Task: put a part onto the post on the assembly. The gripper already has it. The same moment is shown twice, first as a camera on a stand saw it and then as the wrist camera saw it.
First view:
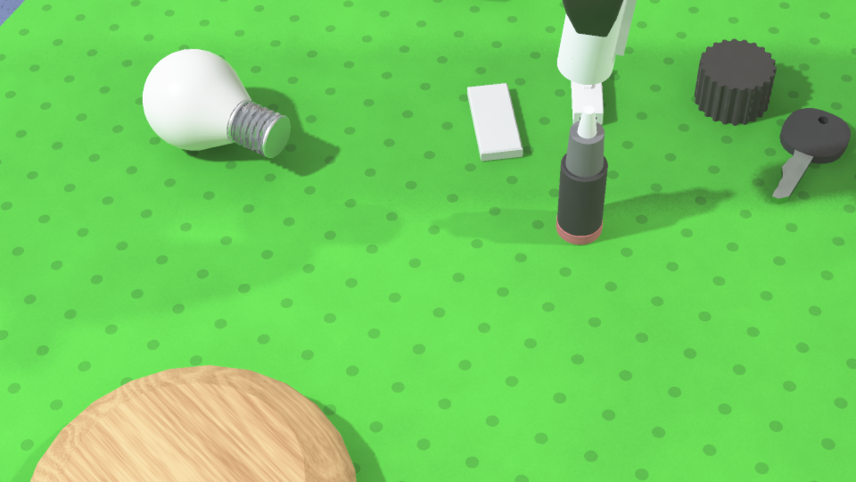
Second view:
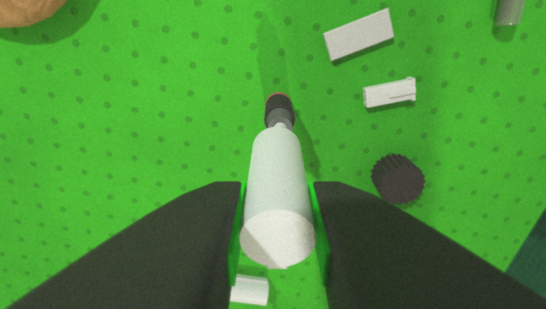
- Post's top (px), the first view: [588, 109]
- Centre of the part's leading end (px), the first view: [584, 65]
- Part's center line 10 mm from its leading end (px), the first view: [589, 42]
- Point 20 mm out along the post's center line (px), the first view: [592, 63]
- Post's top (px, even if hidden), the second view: [280, 136]
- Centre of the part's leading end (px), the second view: [276, 148]
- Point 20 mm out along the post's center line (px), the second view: [282, 153]
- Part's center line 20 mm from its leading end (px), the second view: [277, 178]
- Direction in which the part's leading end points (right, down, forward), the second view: [0.00, -0.47, 0.88]
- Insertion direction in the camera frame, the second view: [0.00, -0.38, 0.92]
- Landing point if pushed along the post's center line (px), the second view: [276, 131]
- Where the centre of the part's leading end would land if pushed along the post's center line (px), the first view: [581, 113]
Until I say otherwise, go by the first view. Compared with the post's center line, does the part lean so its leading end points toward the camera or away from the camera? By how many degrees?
0.9 degrees away
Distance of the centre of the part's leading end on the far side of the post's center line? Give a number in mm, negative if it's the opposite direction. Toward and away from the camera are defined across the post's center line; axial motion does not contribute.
-2
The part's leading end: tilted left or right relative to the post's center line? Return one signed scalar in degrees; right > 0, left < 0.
-5.4
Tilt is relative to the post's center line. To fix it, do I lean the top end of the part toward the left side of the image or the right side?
Left side
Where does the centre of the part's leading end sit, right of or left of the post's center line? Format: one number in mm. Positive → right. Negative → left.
-2
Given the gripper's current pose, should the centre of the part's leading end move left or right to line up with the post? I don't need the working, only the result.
Right
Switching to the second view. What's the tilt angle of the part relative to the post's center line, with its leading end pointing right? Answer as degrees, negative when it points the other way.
0.6
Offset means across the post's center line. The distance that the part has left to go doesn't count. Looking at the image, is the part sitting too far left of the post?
Yes
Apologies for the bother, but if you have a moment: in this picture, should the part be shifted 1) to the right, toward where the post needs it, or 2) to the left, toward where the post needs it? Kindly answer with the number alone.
1
